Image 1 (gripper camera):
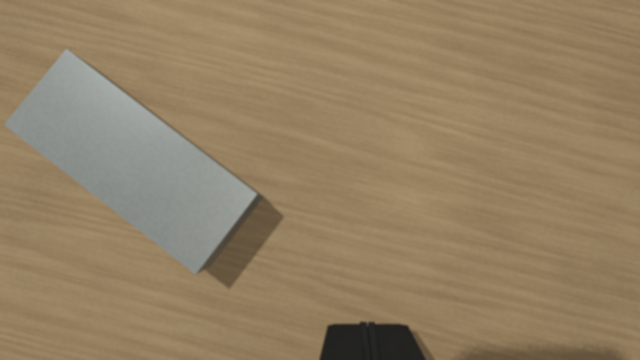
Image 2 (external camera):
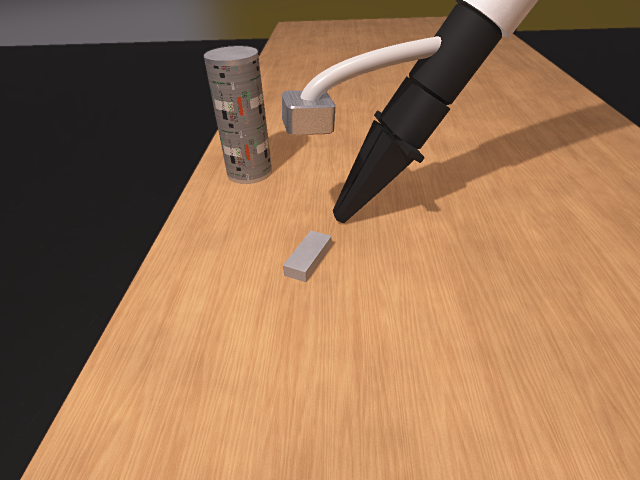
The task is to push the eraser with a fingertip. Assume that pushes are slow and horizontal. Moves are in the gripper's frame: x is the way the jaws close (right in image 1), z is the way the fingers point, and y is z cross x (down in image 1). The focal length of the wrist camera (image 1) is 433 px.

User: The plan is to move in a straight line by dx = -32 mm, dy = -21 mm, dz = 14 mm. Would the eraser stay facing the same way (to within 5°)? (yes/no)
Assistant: yes
